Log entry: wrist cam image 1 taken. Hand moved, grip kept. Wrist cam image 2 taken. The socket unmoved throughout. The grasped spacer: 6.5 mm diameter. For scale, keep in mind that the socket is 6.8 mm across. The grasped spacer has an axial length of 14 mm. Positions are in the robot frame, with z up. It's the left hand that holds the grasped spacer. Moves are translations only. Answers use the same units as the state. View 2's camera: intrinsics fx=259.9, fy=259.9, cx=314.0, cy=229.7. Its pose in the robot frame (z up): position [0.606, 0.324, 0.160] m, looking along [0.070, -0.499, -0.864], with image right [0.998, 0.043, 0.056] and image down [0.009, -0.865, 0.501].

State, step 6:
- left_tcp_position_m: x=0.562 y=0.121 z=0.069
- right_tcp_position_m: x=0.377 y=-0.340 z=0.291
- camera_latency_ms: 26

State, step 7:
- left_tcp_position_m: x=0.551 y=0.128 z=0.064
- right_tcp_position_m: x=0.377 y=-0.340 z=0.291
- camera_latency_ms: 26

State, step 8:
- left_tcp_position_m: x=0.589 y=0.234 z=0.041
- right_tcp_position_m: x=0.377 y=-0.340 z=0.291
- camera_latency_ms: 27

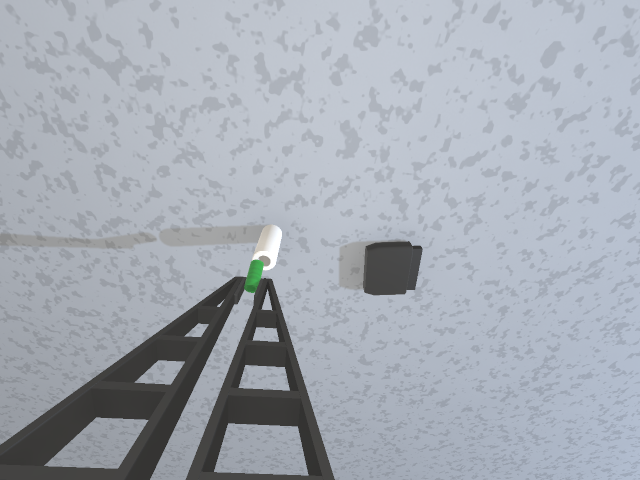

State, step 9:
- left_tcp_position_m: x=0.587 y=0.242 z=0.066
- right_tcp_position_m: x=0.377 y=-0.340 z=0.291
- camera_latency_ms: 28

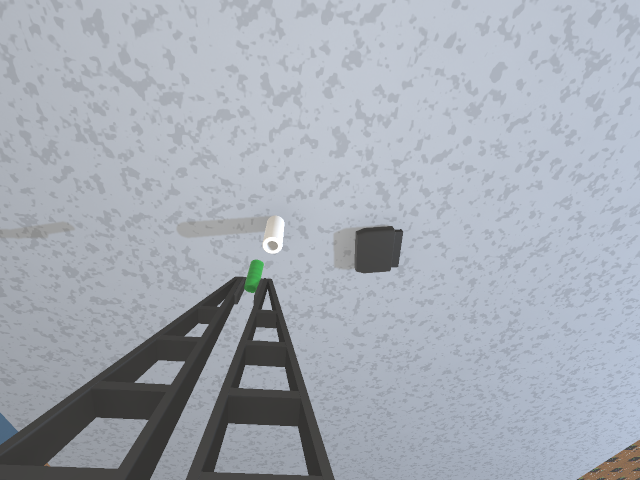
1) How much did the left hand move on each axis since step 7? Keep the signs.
x=0.036 y=0.114 z=0.002
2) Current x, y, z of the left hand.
x=0.587 y=0.242 z=0.066
